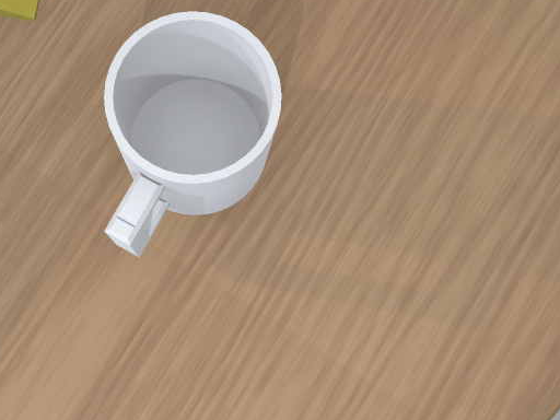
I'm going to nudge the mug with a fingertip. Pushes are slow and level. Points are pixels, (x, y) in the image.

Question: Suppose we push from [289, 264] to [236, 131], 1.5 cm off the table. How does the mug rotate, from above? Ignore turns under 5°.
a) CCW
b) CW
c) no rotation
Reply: a
